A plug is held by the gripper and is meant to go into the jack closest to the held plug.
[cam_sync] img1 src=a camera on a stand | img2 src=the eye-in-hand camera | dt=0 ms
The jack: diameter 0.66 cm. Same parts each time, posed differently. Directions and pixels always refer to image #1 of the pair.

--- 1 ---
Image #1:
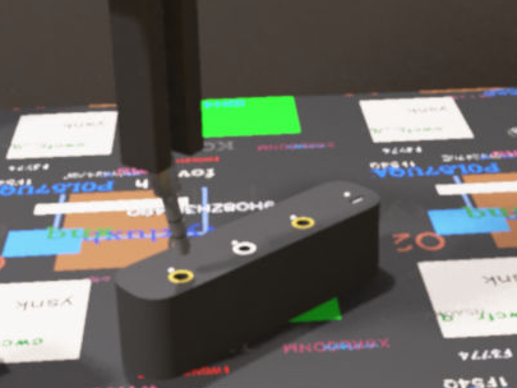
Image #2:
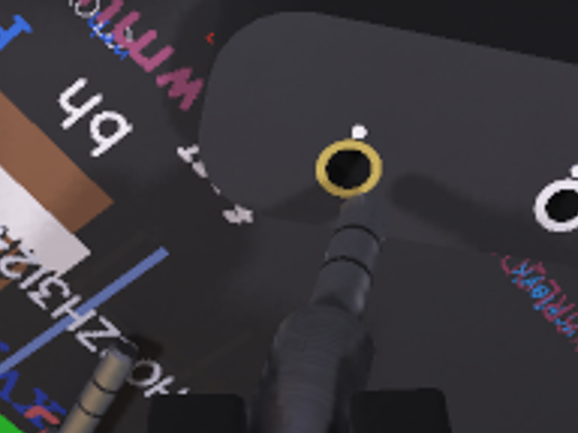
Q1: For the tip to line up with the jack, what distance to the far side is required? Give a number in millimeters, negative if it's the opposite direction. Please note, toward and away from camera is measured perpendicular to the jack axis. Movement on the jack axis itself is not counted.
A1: -0.8
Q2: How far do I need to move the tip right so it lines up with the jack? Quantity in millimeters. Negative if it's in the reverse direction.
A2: -1.7
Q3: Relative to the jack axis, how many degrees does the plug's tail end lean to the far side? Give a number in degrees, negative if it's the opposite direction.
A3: -8.7
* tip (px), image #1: (183, 252)
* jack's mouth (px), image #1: (180, 276)
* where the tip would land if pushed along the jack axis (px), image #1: (185, 275)
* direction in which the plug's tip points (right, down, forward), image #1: [0.15, 0.83, 0.54]

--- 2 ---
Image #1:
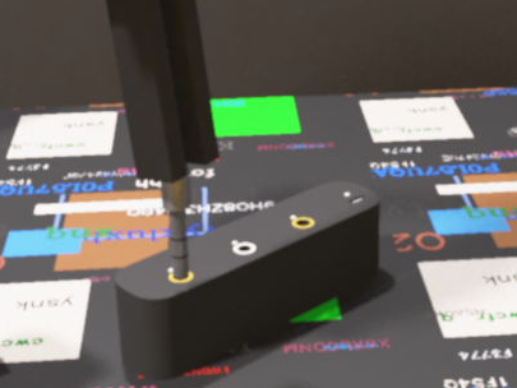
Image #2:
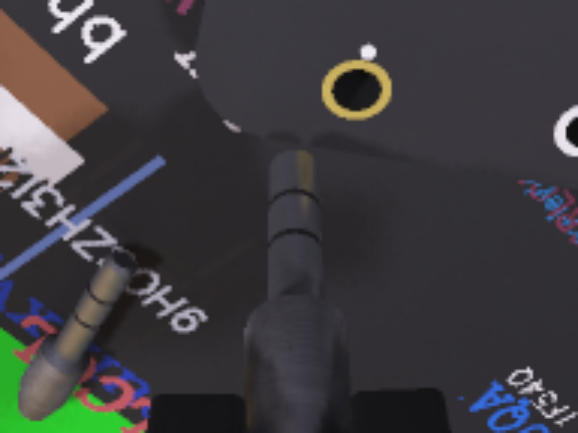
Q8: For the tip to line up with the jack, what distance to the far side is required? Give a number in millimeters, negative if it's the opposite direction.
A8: 11.2
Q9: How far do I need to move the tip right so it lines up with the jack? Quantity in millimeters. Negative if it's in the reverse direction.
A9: -0.1
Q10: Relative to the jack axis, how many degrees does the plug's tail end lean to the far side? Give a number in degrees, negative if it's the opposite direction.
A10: 0.3
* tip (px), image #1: (181, 276)
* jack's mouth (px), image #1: (180, 276)
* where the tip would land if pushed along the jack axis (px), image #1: (181, 290)
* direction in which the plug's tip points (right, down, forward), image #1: [0.02, 0.92, 0.39]

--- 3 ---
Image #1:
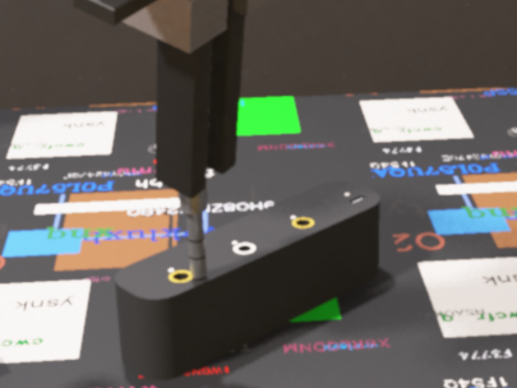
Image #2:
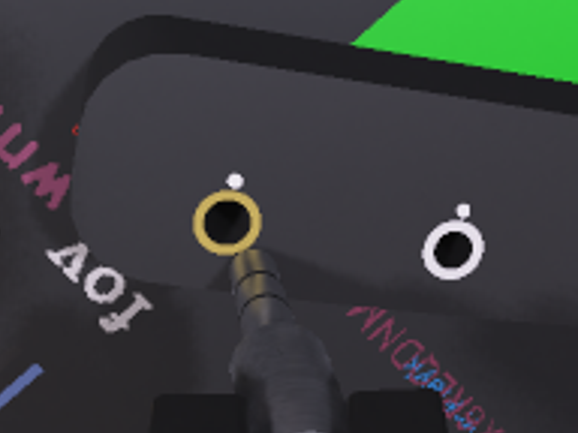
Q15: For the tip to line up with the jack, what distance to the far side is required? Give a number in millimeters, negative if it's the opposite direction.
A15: 2.0
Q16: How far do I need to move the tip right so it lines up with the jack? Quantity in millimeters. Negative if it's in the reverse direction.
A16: -7.0
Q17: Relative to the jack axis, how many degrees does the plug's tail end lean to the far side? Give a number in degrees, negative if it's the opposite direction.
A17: -1.1
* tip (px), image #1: (198, 276)
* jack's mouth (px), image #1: (180, 276)
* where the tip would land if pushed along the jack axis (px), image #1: (199, 277)
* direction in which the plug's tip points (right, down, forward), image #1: [0.03, 0.91, 0.42]
